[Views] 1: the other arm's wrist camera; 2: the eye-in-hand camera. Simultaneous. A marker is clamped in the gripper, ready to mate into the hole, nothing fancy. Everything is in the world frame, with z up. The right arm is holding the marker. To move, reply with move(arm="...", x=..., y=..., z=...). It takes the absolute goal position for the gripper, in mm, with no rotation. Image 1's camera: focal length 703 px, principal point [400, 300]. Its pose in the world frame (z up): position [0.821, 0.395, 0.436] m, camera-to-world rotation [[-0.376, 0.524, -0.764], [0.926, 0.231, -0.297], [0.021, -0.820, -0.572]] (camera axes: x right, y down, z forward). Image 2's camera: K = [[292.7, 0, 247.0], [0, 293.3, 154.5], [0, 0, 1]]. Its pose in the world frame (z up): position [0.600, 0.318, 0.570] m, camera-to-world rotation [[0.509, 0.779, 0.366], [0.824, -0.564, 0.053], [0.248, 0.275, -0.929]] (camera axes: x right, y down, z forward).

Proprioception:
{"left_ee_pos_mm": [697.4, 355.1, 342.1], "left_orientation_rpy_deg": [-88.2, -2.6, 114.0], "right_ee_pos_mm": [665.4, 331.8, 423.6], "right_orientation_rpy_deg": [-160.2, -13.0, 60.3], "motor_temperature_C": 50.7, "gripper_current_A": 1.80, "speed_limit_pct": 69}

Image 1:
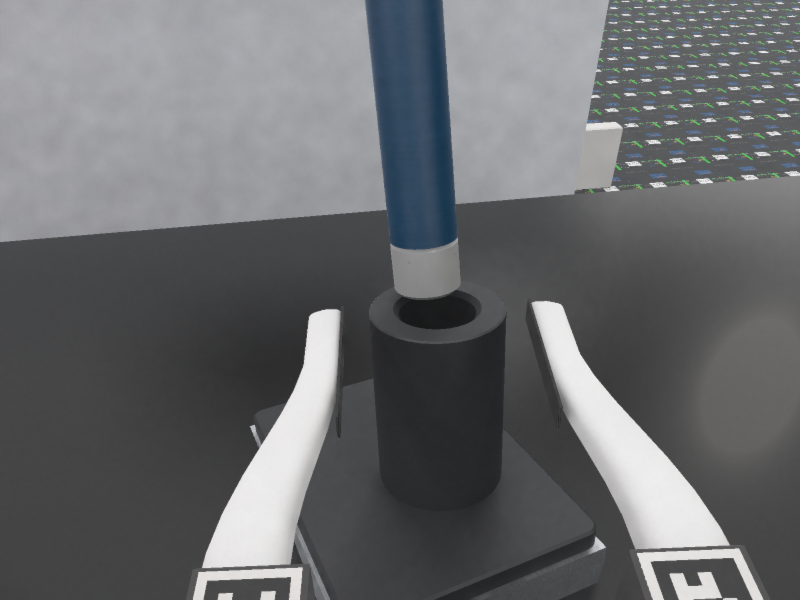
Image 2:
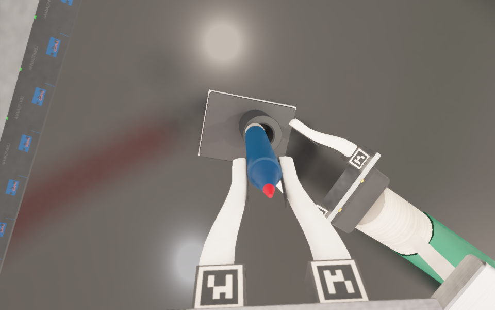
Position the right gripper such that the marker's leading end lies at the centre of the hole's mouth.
move(arm="right", x=671.5, y=336.6, z=422.9)
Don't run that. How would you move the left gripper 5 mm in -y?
move(arm="left", x=697.4, y=350.1, z=342.1)
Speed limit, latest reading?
69%
